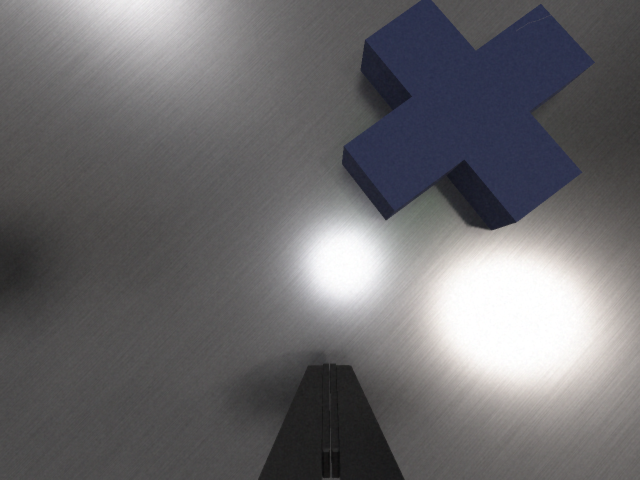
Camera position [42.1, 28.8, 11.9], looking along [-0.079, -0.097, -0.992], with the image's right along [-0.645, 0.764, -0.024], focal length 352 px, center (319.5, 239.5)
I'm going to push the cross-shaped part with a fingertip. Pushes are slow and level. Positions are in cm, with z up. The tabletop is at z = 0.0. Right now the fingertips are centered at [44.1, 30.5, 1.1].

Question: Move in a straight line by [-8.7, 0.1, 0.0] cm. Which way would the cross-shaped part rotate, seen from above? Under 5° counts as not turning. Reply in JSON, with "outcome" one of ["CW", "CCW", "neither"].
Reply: {"outcome": "CCW"}

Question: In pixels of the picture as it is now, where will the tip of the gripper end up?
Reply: [512, 156]

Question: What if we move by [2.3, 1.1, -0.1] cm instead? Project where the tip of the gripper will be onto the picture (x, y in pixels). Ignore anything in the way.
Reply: [308, 463]
